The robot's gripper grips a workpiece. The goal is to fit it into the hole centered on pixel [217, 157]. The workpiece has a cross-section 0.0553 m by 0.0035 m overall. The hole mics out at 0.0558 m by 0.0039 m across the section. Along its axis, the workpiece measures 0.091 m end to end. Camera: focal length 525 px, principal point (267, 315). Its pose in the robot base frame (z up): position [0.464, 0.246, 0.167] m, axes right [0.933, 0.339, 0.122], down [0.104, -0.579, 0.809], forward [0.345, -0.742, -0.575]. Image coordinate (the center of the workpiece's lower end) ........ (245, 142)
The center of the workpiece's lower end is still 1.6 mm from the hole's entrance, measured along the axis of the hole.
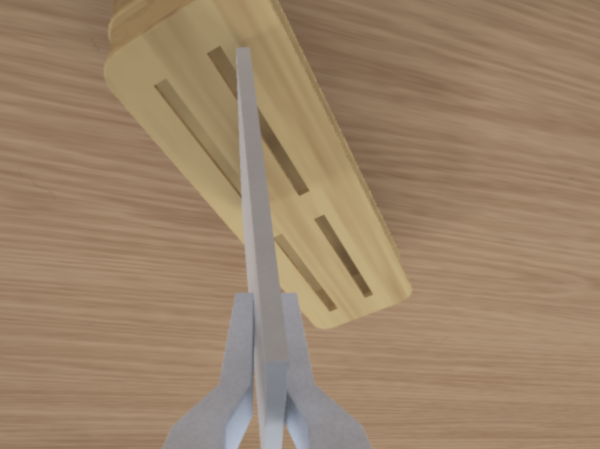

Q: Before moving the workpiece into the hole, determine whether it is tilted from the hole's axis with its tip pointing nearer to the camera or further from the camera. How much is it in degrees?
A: 1 degree further
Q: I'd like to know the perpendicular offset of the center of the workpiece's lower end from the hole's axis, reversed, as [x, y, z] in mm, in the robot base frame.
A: [-6.1, -8.1, 0.0]
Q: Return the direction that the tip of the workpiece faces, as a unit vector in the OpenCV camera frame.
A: [-0.08, -0.81, 0.58]
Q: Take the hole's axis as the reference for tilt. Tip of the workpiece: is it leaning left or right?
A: Right.
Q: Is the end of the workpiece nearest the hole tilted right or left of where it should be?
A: right
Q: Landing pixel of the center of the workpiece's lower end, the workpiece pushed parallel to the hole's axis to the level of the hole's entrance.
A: (244, 139)
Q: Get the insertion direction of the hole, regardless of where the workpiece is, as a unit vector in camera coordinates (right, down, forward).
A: [-0.12, -0.81, 0.58]
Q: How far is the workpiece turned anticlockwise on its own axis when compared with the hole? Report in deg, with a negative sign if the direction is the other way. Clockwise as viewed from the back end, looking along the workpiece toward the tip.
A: -28
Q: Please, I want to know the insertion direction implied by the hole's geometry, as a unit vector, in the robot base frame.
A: [0.00, 0.00, -1.00]
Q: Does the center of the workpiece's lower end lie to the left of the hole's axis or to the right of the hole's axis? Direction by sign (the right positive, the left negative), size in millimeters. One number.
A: 9
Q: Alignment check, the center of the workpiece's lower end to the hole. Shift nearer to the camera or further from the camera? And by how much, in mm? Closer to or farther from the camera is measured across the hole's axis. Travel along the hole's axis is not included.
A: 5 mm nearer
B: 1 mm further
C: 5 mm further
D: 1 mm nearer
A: C
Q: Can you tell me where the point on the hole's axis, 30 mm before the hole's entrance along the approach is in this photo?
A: (224, 228)
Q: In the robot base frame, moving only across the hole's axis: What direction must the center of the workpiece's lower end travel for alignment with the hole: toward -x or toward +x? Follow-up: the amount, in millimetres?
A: 6 mm -x
